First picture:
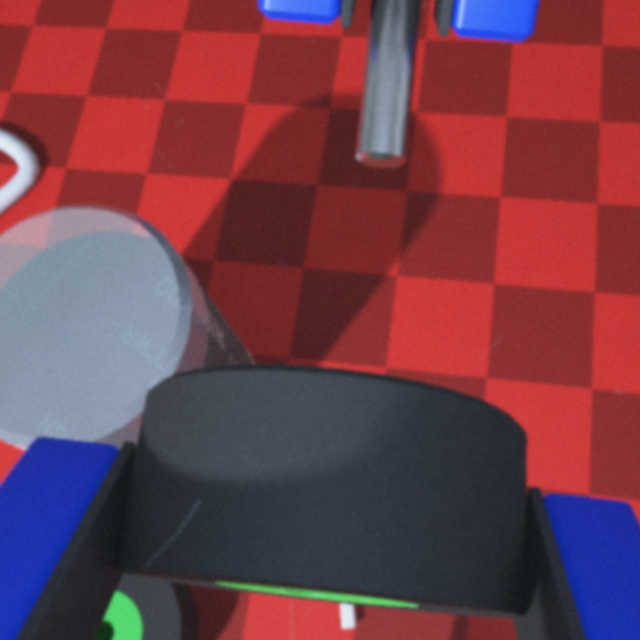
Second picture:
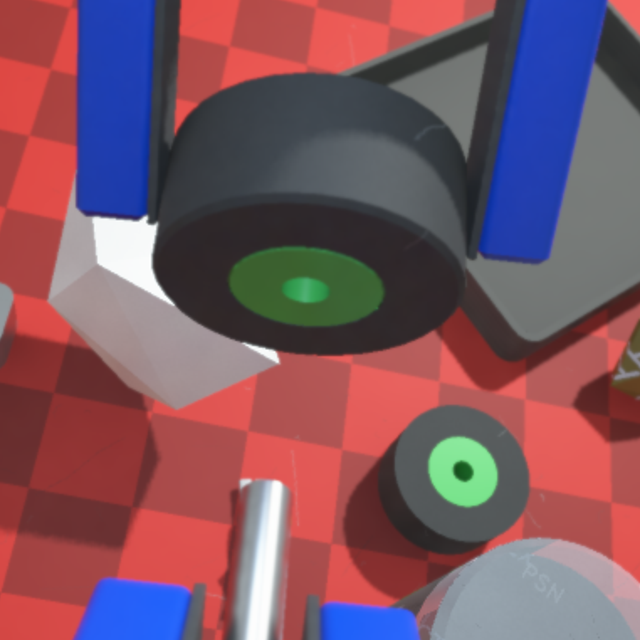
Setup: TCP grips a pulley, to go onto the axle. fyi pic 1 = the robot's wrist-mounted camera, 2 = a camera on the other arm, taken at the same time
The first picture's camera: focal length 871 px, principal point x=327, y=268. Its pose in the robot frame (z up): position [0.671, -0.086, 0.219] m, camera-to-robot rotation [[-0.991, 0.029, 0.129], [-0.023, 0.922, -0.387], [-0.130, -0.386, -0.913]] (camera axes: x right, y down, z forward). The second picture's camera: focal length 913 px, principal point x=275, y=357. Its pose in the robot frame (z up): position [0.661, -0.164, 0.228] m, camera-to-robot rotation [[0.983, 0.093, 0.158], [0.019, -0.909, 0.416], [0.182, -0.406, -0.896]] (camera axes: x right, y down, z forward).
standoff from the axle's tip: 29 mm
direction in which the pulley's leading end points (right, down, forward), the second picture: [-0.10, 0.90, -0.42]
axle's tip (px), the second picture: x=267, y=491
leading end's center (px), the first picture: x=335, y=417
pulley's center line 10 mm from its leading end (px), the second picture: x=312, y=224
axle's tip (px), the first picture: x=380, y=163
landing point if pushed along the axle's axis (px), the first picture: x=361, y=154
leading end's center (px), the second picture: x=305, y=290
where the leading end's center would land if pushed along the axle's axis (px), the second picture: x=289, y=476
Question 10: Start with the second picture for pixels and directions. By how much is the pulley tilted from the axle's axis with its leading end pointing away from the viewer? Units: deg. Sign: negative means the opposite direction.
16.5
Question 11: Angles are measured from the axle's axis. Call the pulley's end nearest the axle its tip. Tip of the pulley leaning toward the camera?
No
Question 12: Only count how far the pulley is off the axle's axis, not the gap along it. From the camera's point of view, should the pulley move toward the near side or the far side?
Toward the far side.
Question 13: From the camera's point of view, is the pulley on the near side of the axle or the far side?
The near side.
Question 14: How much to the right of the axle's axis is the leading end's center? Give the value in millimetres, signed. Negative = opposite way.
2
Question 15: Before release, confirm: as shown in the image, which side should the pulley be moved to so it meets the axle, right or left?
Left
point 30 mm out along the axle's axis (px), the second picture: x=287, y=298
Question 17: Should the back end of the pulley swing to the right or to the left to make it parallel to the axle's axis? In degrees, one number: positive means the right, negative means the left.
-0.5
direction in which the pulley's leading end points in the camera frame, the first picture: [0.11, -0.92, 0.38]
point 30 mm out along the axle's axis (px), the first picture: x=354, y=430
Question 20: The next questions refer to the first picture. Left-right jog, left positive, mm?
-2 mm
